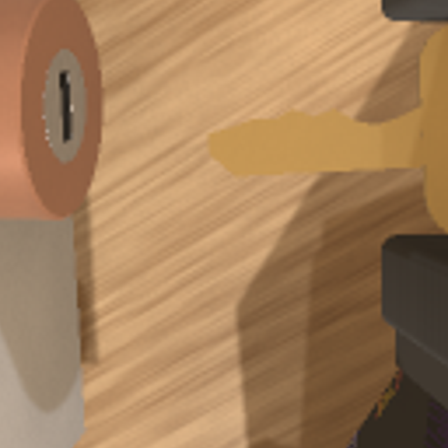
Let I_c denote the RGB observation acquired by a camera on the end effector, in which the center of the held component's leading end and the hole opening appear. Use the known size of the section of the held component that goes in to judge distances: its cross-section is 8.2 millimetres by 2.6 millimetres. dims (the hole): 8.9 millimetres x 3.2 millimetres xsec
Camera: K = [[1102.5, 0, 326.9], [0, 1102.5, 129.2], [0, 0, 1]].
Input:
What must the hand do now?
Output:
Tilt the held component's back end 3° down in the image and 7° closer to the camera, pivoting on its tip. Twist it 10° counterclockwise, as seen from its back end. Shift the held component 4.6 mm up in the image and 1.0 mm farther from the camera. Then slide it straight in.
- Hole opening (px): (65, 106)
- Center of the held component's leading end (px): (209, 143)
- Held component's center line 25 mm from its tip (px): (413, 133)
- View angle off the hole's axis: 69°
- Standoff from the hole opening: 18.8 mm
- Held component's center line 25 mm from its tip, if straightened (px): (414, 145)
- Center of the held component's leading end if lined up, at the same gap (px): (211, 106)
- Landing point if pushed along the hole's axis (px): (62, 142)
